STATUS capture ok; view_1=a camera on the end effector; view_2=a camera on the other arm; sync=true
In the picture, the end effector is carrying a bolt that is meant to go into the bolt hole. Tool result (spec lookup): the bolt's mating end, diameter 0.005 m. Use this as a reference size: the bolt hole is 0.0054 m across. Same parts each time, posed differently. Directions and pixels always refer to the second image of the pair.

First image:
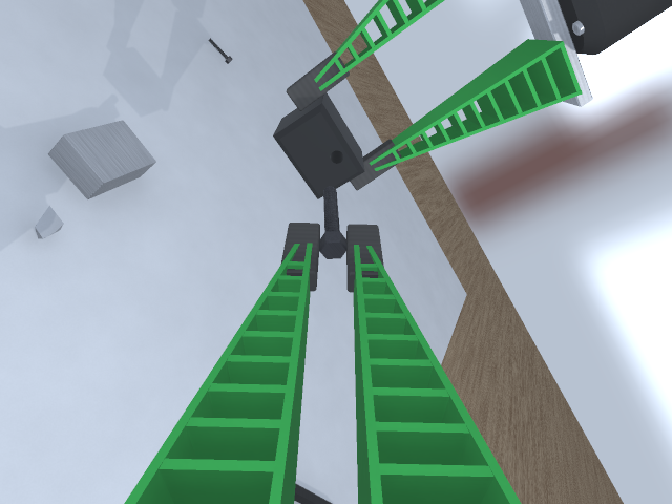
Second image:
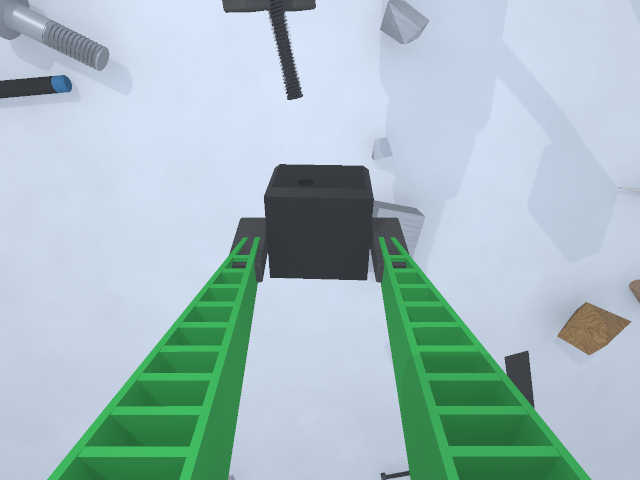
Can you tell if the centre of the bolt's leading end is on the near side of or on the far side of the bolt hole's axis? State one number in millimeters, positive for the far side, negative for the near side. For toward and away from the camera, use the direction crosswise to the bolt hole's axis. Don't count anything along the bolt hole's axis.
+5.0

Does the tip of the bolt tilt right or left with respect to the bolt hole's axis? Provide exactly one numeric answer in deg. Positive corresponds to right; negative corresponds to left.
+11

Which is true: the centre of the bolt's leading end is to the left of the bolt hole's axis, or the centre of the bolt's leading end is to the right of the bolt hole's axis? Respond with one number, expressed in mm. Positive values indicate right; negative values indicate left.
-2.6

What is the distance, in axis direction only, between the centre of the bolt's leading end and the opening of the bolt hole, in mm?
23.9 mm

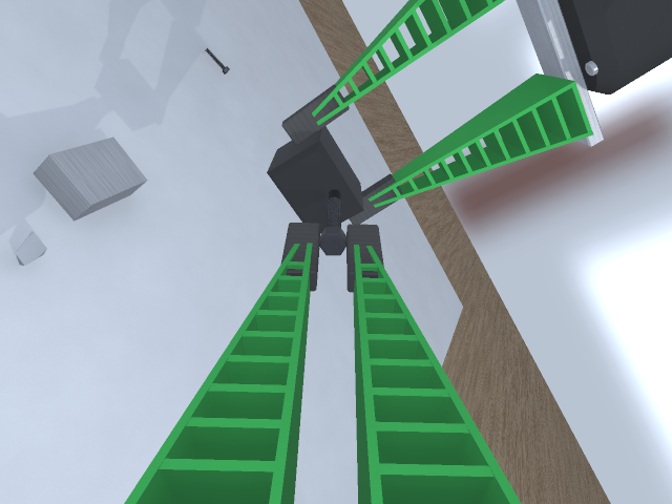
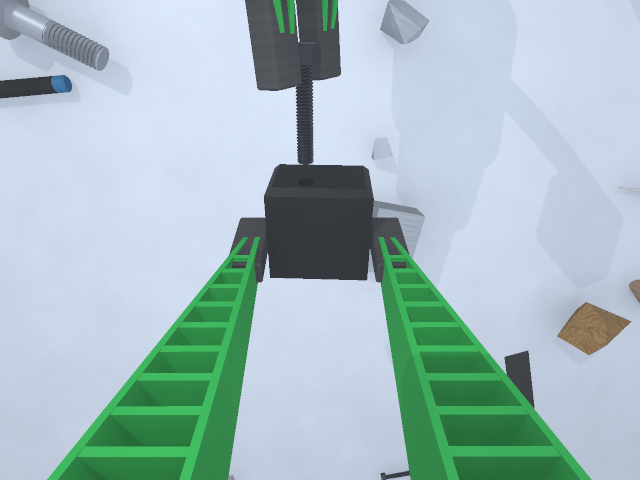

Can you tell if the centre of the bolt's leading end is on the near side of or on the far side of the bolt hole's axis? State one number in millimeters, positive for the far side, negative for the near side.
0.0

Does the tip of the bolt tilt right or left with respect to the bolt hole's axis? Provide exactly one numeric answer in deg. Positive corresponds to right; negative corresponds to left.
0

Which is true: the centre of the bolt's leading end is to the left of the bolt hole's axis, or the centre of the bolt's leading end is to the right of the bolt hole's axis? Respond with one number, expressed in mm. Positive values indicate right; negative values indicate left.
0.0

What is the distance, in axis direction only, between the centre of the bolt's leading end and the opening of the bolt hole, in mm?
6.6 mm

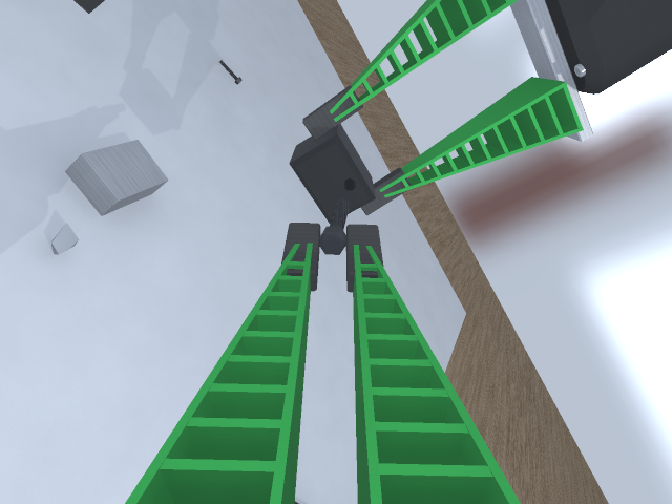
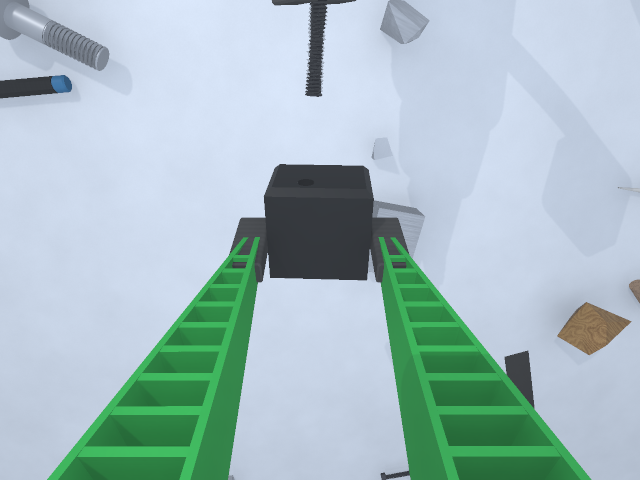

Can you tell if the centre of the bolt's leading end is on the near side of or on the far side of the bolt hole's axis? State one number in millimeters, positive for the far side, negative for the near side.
+1.7

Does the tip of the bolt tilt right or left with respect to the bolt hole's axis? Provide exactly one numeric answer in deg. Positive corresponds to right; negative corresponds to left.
-4

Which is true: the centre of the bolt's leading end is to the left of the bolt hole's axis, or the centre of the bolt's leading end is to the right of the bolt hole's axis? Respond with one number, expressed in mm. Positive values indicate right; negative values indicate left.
+2.5

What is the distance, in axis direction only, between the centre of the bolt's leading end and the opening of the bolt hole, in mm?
25.2 mm

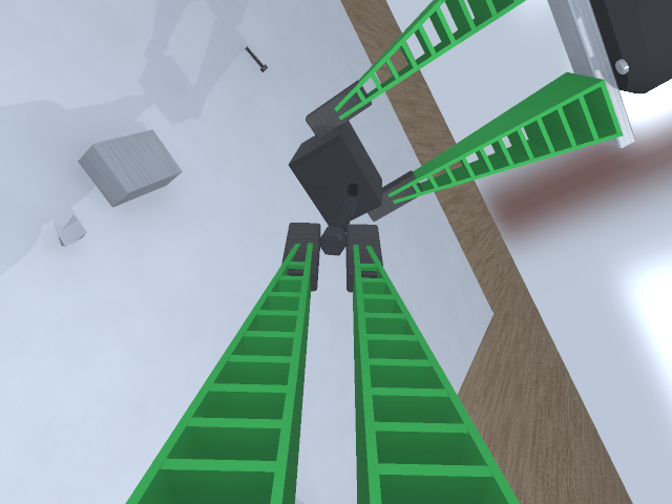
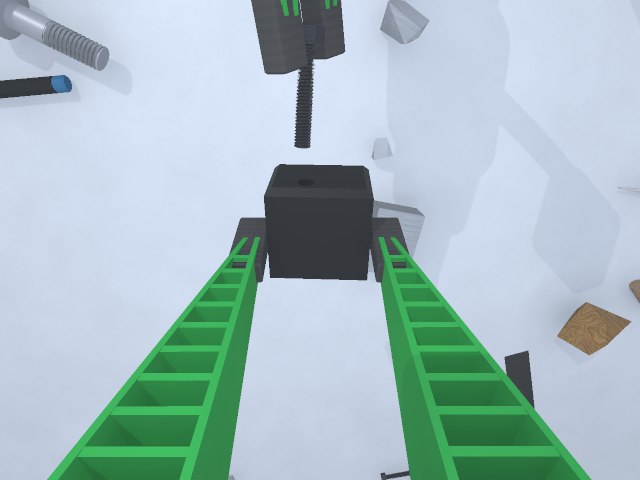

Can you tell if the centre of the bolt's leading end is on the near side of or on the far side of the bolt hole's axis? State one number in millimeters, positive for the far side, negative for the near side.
+0.7

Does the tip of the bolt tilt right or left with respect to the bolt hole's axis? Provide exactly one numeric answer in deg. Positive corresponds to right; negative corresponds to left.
-4

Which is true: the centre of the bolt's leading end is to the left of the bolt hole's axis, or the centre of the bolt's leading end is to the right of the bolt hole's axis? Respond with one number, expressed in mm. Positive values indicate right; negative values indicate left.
-0.9

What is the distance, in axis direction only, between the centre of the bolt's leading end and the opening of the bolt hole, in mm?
11.0 mm

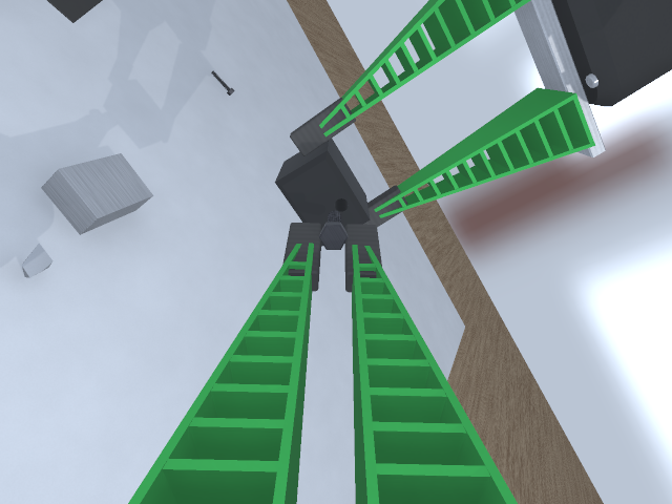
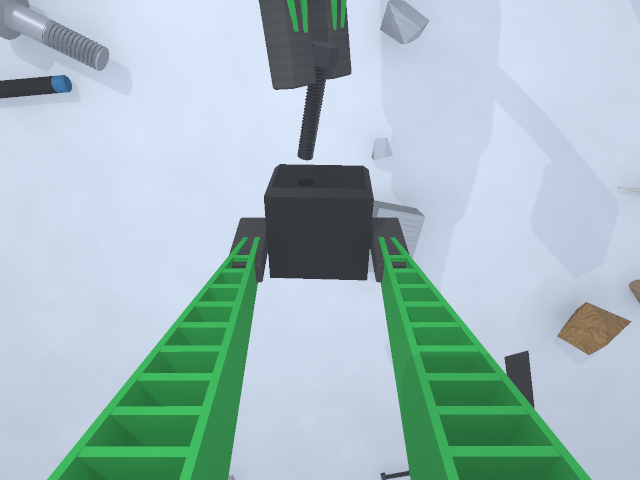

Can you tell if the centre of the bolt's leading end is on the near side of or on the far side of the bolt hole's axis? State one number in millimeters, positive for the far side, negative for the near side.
+3.3

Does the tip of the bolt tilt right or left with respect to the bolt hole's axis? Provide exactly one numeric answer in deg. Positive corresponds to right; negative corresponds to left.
-9

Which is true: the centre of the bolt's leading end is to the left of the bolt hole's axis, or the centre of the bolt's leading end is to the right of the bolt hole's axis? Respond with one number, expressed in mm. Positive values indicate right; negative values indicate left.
-0.1

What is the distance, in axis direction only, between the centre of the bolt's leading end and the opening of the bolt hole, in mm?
7.0 mm
